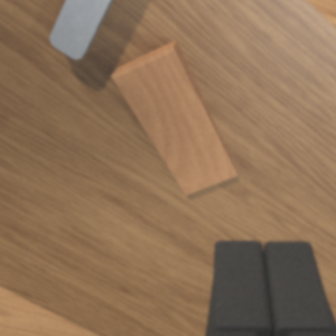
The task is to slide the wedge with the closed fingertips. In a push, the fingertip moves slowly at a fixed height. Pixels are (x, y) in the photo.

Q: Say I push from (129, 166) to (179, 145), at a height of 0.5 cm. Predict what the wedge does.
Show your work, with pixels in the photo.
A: In the photo, it goes mostly right.
The center of mass is at (172, 110).
The push's line passes below the center of mass.
Pushing right, below the center of mass, turns it counterclockwise.
Answer: It slides, and turns counterclockwise by about 25° (seen from above).
